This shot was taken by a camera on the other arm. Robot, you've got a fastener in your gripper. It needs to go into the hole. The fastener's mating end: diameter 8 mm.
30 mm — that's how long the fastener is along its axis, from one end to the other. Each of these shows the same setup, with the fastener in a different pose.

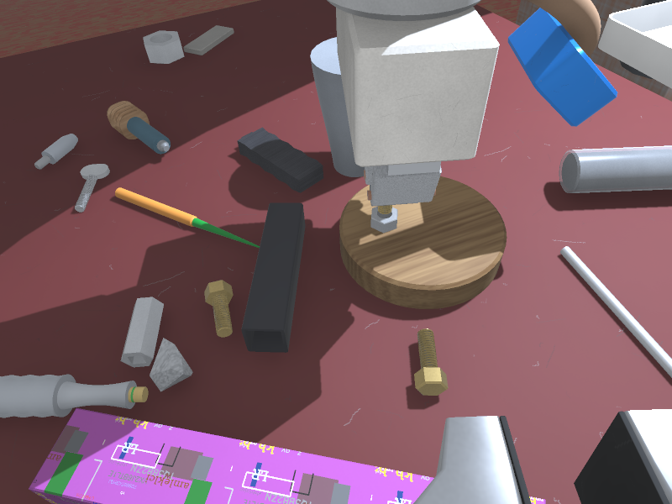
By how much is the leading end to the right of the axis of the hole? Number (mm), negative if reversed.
0.0

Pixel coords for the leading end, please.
[384, 209]

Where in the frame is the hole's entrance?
[384, 213]

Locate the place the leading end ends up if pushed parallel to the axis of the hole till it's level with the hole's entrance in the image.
[384, 213]

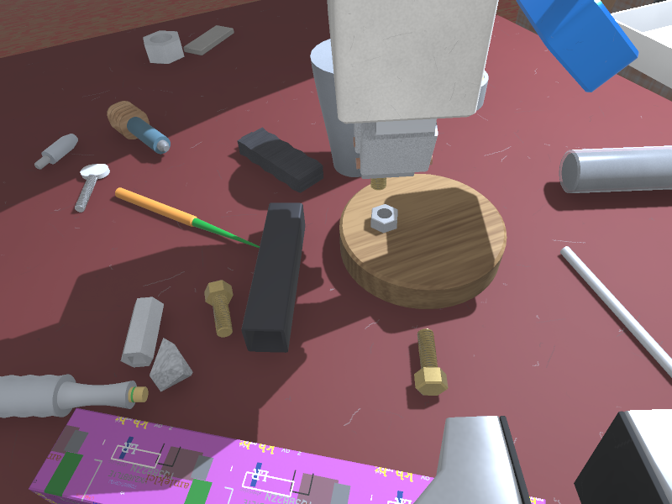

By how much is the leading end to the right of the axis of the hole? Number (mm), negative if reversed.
-3.9

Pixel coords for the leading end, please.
[378, 185]

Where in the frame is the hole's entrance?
[384, 213]

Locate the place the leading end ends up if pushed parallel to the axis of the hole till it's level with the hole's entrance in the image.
[376, 223]

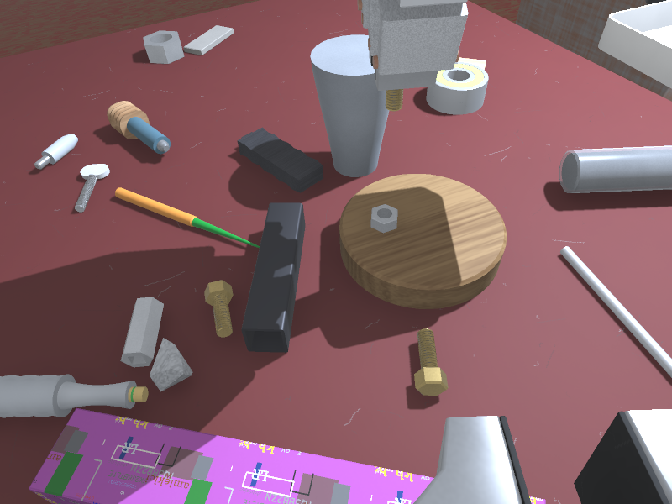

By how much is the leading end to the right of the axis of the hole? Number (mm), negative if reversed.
1.5

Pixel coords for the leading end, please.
[393, 107]

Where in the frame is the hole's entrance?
[384, 213]

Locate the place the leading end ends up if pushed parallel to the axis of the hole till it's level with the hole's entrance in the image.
[387, 210]

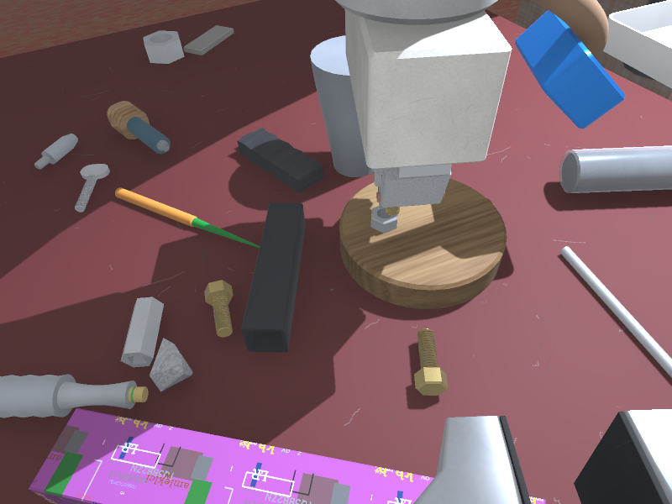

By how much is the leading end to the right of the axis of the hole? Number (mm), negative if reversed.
4.2

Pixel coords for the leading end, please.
[392, 211]

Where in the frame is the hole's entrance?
[384, 213]

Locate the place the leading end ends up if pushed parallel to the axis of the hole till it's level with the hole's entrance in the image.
[392, 212]

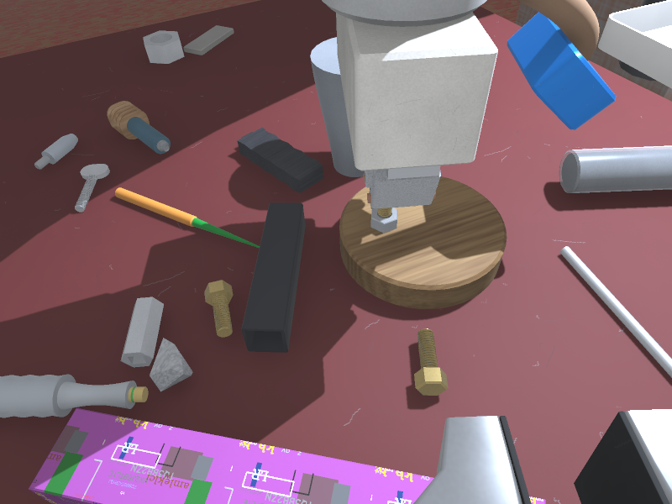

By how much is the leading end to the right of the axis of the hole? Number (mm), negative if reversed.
0.0

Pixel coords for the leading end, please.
[384, 212]

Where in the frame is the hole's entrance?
[384, 213]

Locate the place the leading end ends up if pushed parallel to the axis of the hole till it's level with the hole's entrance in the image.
[384, 213]

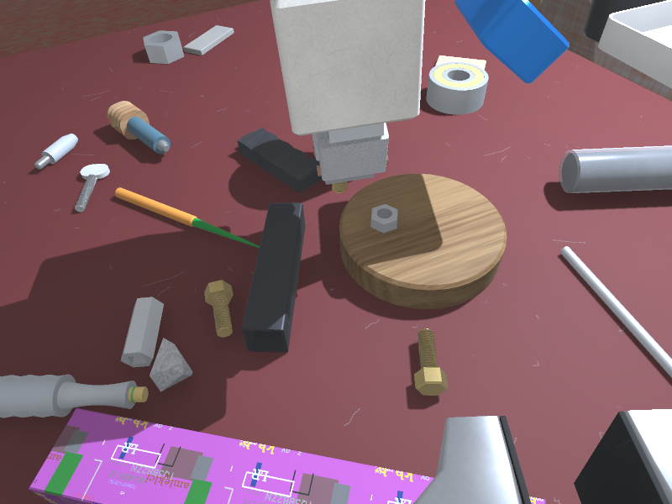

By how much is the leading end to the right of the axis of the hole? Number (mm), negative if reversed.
-24.3

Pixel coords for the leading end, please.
[339, 188]

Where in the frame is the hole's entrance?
[384, 213]

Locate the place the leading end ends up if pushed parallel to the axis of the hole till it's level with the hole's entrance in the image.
[340, 214]

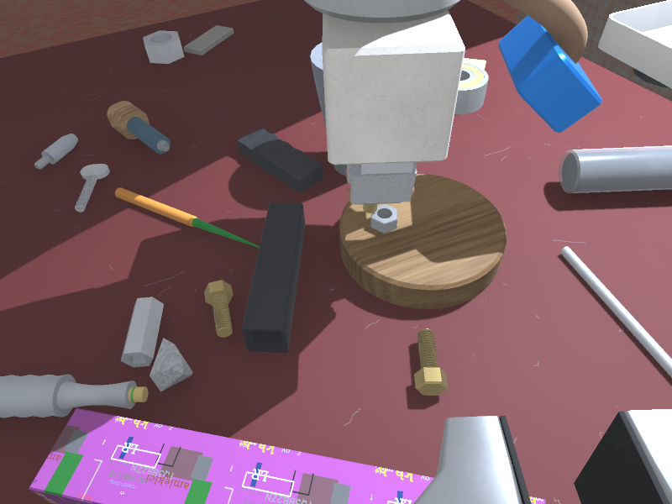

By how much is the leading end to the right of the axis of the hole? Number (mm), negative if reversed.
-8.1

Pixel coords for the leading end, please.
[370, 208]

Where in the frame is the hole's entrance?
[384, 213]

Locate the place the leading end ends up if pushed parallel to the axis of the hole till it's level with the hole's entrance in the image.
[369, 210]

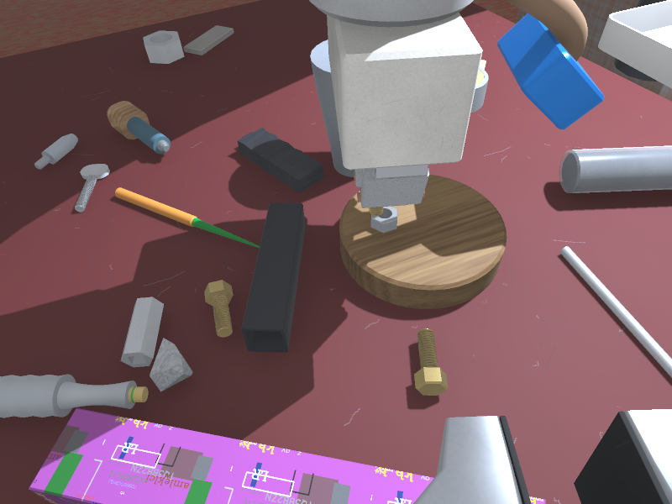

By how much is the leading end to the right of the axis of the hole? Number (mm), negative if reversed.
-4.7

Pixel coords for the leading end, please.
[376, 211]

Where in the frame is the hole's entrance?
[384, 213]

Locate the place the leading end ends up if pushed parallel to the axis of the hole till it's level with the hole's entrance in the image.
[376, 211]
